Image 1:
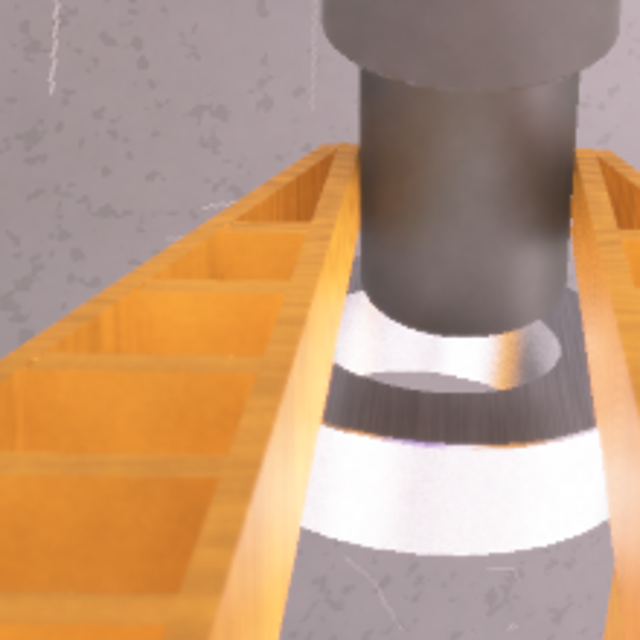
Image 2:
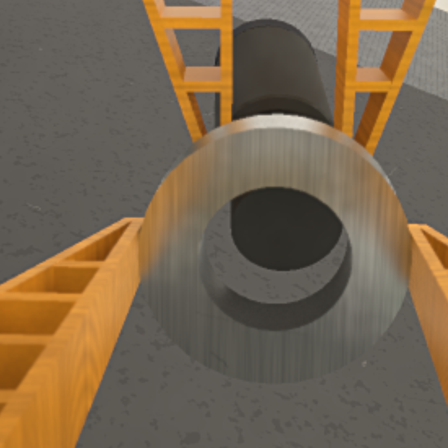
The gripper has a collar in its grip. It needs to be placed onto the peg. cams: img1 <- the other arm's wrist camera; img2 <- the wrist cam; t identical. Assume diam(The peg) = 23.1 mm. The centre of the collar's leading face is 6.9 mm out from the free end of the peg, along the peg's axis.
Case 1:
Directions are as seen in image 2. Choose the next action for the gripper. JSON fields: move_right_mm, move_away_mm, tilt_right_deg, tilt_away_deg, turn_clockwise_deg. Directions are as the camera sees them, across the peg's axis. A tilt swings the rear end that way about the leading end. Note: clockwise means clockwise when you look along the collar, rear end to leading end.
{"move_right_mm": 2.5, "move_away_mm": 2.8, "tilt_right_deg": 3, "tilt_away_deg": 16, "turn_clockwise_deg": 0}
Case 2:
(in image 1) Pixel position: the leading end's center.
(436, 335)
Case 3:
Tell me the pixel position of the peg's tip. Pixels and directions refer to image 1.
(464, 270)
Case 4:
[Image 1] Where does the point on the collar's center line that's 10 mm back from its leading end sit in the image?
(426, 419)
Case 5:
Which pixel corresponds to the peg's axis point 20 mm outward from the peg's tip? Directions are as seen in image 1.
(459, 412)
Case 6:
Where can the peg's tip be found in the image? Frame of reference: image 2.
(287, 226)
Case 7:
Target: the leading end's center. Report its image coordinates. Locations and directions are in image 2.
(276, 237)
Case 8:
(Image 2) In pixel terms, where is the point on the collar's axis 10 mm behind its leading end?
(275, 258)
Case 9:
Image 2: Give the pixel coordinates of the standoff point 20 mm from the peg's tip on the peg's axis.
(296, 292)
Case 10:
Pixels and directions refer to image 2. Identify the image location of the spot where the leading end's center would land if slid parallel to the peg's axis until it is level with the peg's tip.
(273, 217)
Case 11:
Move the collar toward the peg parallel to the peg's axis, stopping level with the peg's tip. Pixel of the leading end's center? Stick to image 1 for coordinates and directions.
(437, 283)
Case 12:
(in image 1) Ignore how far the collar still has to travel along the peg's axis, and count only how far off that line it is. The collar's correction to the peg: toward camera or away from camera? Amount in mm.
Away from camera, 2.4 mm.
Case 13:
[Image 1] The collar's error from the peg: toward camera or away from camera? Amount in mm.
Toward camera, 2.4 mm.
